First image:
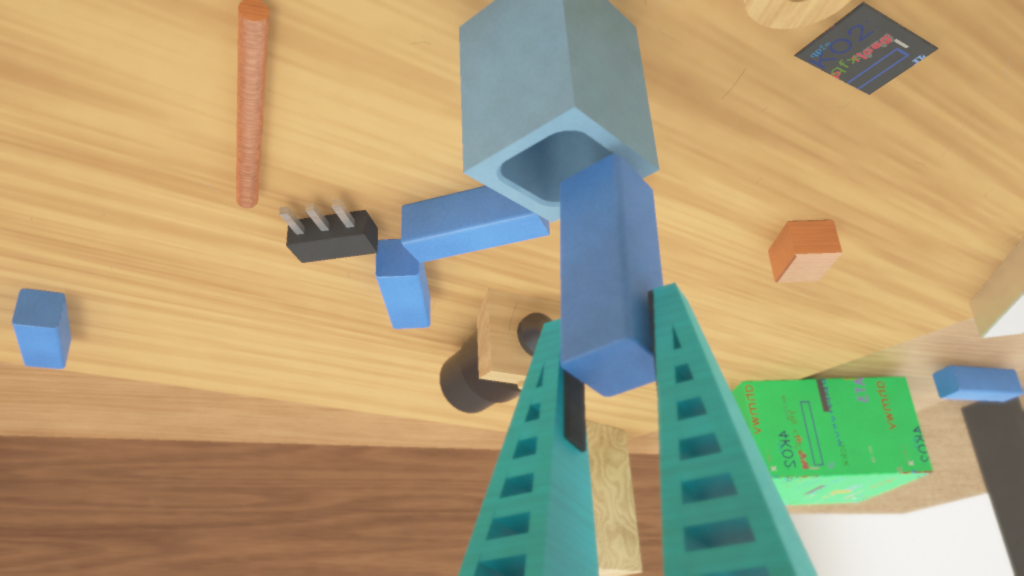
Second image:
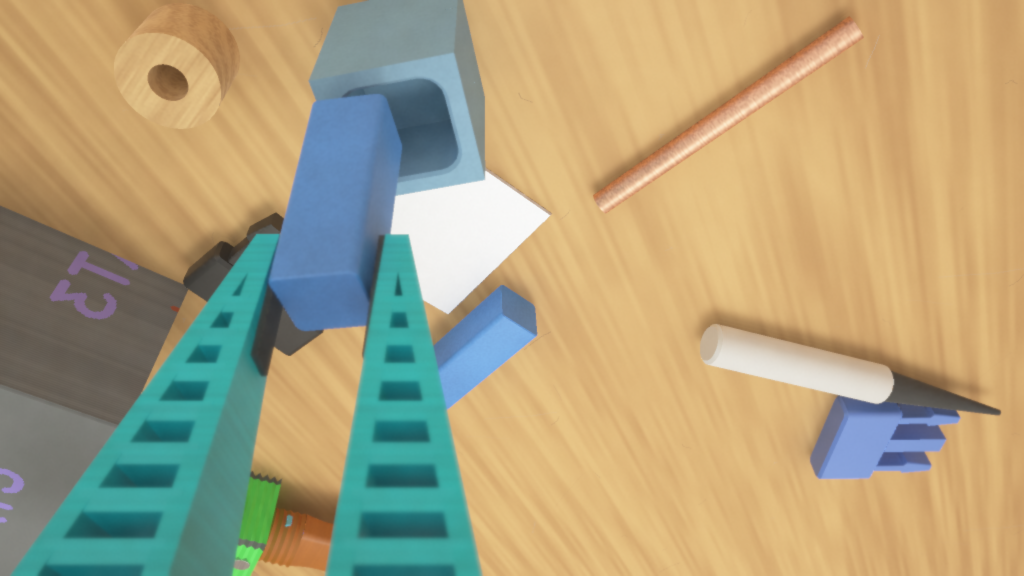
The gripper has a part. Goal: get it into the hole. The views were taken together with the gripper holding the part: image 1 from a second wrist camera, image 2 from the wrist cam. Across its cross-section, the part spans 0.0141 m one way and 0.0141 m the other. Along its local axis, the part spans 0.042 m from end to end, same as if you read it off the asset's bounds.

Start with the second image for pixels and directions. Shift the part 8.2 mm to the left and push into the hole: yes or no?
No. That move goes the wrong way. Swing the part's back end 12 degrees toward the viewer, pivoting on its tip. Roll it 2 degrees anticlockwise, as seen from its back end. Shift the part 8.2 mm to the right. Then push it straight in.
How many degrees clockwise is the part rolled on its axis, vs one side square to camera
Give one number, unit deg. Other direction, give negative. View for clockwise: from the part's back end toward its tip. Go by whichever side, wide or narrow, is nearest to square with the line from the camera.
-25
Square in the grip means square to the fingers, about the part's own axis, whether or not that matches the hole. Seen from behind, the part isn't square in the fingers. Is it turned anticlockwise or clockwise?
anticlockwise
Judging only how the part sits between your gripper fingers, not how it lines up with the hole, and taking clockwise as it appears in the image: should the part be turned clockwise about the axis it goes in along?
Yes
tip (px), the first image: [606, 187]
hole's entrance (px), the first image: [562, 171]
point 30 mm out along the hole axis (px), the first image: [575, 307]
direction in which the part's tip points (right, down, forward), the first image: [0.03, -0.79, 0.61]
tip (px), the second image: [358, 126]
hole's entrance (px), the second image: [401, 133]
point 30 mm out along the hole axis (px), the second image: [386, 220]
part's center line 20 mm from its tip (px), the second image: [344, 202]
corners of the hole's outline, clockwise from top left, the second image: [334, 95], [438, 75], [463, 167], [367, 184]
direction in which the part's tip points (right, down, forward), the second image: [0.00, -0.79, 0.61]
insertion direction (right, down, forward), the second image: [-0.03, -0.64, 0.77]
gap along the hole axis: 4.6 mm
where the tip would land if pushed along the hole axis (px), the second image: [361, 114]
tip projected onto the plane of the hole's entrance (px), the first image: [604, 168]
